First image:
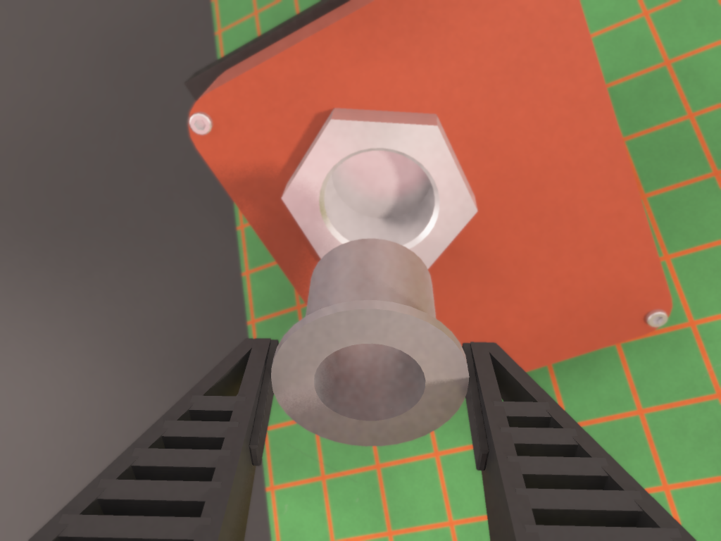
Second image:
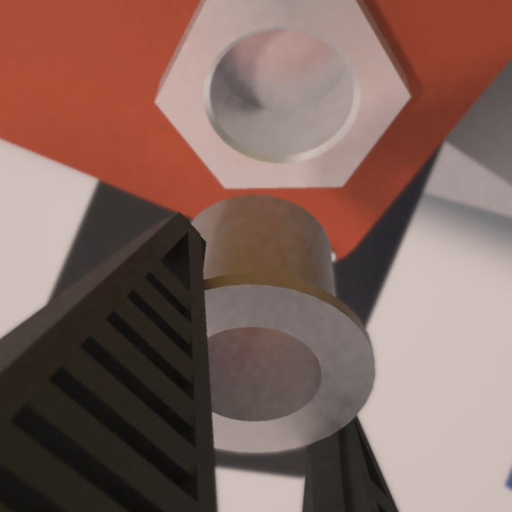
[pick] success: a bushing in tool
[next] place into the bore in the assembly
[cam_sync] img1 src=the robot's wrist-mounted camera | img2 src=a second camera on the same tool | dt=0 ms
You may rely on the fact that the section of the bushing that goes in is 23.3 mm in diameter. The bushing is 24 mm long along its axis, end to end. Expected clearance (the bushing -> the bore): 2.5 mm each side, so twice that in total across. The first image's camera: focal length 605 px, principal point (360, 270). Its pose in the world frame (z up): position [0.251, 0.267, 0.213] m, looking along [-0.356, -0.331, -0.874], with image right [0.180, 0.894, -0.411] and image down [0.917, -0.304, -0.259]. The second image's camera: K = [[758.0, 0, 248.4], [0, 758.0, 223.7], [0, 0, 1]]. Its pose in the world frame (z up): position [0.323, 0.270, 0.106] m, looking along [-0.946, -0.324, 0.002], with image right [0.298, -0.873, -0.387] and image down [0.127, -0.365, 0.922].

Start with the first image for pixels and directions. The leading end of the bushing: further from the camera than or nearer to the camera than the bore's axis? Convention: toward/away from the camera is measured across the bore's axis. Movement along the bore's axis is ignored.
nearer
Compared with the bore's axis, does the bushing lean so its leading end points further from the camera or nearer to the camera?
nearer
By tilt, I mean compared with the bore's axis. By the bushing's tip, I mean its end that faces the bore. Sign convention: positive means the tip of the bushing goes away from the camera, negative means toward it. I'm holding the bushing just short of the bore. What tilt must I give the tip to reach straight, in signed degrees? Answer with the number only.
3
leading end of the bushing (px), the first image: (371, 289)
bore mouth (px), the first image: (379, 204)
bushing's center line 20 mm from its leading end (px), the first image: (369, 364)
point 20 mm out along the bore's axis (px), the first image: (375, 245)
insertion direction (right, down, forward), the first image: [0.07, -0.56, 0.83]
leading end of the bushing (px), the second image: (255, 256)
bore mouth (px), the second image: (281, 99)
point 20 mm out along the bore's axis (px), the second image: (281, 158)
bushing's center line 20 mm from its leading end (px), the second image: (253, 351)
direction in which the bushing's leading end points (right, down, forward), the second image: [0.02, -0.60, 0.80]
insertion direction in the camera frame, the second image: [0.04, -0.64, 0.76]
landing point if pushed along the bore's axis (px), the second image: (262, 109)
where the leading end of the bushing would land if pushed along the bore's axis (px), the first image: (380, 189)
